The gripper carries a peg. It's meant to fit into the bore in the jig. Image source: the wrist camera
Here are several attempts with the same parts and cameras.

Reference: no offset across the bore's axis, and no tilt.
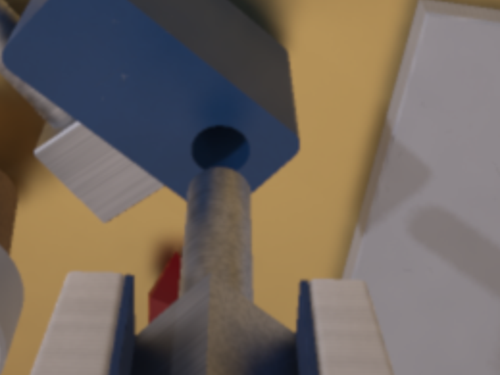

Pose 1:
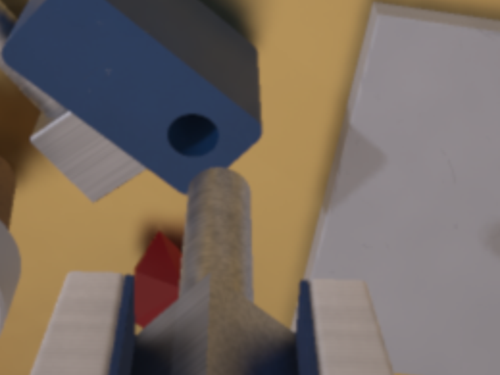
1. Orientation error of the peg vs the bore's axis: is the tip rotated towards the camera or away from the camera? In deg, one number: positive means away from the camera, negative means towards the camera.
0

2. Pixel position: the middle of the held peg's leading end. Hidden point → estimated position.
[219, 193]

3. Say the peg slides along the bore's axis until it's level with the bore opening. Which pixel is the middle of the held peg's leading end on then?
[222, 96]

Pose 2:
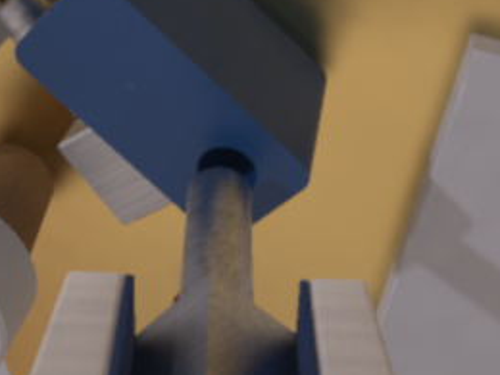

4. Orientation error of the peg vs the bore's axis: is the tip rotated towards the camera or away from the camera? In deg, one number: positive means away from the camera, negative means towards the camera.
4

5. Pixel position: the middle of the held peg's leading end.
[219, 193]

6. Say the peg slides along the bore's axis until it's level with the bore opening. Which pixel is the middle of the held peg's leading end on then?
[226, 172]

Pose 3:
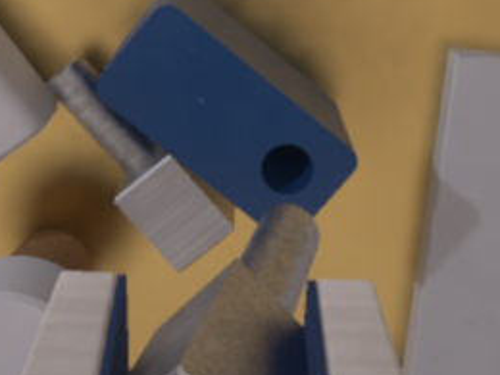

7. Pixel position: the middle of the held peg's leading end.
[289, 233]

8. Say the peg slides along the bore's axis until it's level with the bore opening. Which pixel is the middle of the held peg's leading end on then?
[280, 167]

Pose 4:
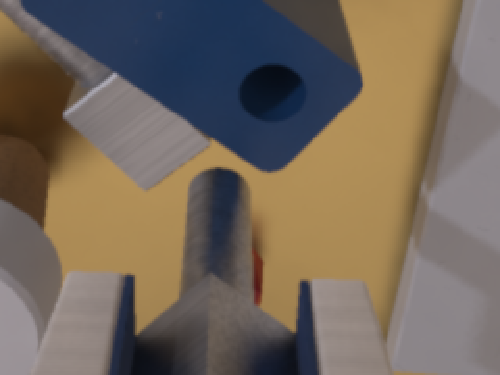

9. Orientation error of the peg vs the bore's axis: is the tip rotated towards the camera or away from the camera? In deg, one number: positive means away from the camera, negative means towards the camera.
0

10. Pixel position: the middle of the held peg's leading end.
[219, 193]

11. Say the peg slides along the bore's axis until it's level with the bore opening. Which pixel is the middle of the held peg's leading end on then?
[219, 187]

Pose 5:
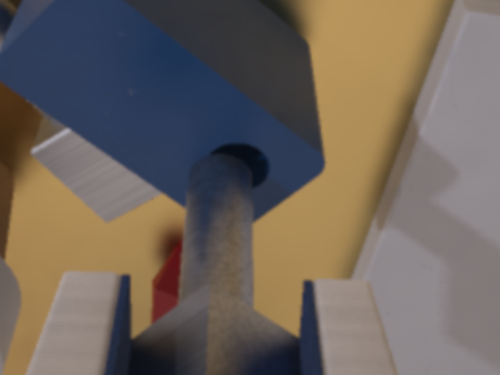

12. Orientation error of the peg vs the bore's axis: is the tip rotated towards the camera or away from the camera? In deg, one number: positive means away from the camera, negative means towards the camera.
0

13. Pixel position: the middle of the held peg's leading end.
[220, 178]

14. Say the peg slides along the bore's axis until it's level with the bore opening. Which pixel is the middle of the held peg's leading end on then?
[220, 177]

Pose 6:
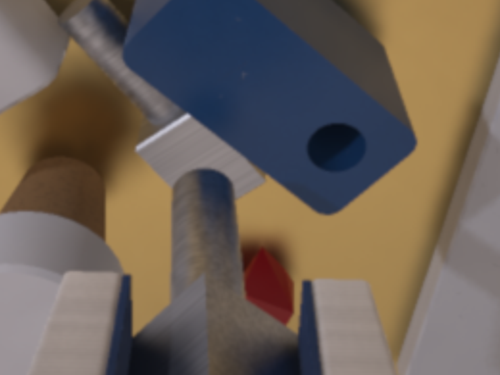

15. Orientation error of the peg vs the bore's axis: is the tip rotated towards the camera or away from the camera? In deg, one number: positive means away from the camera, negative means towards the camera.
1

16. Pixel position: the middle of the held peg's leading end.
[203, 193]

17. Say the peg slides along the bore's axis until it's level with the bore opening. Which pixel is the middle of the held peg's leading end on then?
[205, 149]

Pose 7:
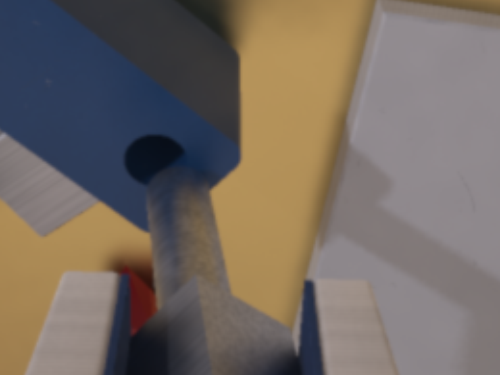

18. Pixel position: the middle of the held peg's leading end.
[177, 192]

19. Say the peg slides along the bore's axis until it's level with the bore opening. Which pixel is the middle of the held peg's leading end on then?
[178, 181]
